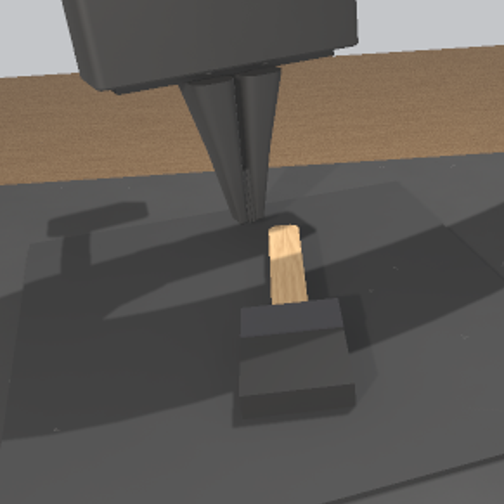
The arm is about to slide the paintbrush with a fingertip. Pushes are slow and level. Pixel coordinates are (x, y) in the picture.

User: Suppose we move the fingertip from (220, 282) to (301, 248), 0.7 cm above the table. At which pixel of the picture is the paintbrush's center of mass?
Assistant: (291, 318)

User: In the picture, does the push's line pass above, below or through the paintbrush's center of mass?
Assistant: Above it

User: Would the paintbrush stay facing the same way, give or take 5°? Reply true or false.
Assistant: false
